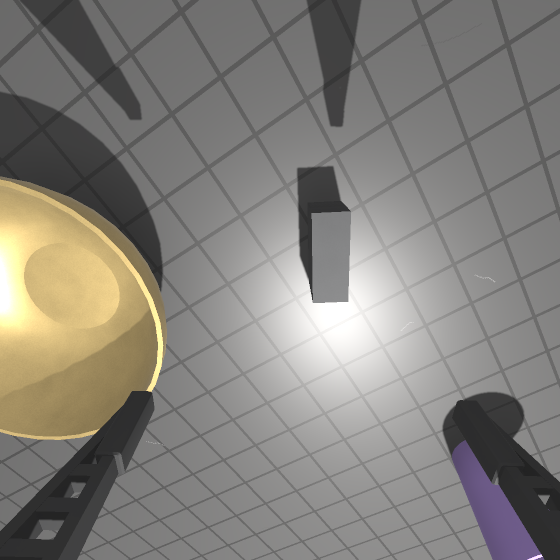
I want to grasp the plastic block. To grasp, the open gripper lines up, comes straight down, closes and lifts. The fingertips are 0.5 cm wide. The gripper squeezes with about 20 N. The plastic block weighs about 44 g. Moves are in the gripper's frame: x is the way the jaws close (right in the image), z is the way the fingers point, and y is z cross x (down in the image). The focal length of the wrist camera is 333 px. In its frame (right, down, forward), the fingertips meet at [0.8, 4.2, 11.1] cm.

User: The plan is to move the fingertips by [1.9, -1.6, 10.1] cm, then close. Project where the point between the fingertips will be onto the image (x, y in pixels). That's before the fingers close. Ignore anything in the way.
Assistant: [327, 260]

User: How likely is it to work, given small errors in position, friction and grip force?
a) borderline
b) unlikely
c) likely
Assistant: b
